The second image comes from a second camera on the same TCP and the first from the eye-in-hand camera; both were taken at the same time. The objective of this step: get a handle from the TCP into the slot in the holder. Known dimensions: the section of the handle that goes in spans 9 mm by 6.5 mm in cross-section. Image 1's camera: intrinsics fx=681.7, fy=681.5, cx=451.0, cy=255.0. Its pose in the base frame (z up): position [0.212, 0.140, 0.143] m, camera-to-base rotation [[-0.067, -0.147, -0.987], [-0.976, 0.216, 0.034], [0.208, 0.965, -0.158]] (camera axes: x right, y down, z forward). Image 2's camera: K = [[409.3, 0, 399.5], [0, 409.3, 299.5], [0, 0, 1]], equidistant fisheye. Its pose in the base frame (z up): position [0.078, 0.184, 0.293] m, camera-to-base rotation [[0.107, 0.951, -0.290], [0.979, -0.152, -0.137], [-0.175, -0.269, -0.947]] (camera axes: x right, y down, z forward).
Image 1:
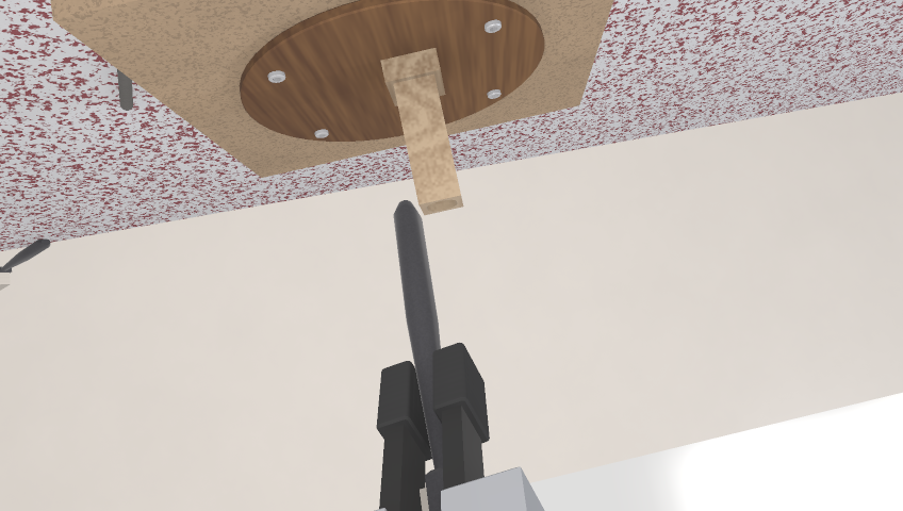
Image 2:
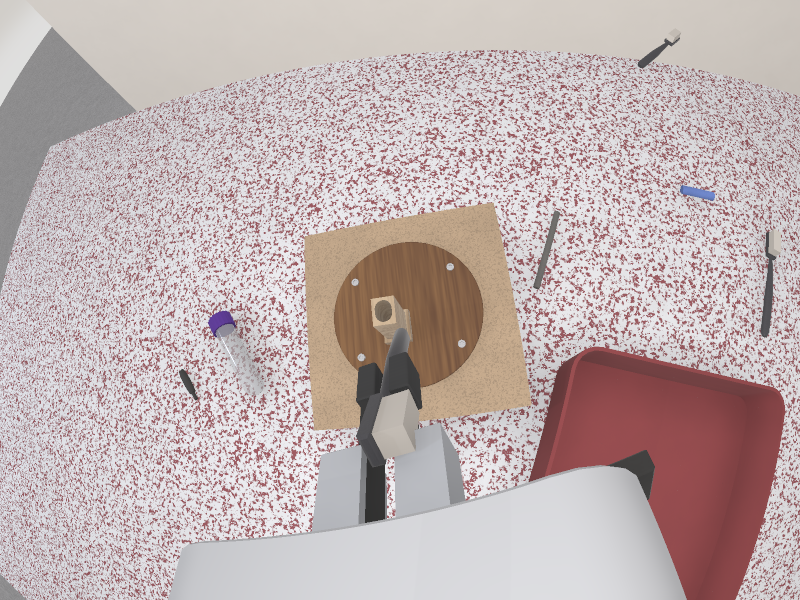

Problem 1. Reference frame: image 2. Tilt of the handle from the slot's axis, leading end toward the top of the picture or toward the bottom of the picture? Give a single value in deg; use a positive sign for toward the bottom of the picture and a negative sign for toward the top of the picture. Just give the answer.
-30
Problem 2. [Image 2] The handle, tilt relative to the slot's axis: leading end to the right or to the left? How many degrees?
Left, 3 degrees
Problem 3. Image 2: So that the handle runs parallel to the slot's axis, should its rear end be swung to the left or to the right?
Left
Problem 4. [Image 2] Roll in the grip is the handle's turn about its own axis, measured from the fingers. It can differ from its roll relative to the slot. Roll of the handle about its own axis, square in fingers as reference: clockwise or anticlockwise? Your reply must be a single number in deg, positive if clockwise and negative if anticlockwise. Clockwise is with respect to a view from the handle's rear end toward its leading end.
0
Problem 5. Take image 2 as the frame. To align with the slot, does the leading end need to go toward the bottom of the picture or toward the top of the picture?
Up
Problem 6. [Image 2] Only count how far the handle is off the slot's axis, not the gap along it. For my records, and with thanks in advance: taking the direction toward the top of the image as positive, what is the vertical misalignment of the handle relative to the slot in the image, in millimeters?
-12.5 mm
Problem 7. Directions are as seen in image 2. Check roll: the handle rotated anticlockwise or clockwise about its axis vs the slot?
Anticlockwise
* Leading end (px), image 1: (406, 207)
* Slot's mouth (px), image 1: (442, 205)
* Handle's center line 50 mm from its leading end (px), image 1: (429, 370)
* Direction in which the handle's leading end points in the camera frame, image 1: [-0.14, -0.76, 0.63]
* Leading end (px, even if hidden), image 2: (403, 334)
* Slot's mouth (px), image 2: (383, 310)
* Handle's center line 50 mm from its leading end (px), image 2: (391, 376)
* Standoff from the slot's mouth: 1.4 mm
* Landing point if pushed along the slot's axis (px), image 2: (403, 334)
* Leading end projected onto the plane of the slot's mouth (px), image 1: (405, 201)
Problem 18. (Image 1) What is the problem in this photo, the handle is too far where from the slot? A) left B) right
A
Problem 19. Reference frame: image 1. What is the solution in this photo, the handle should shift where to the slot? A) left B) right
B
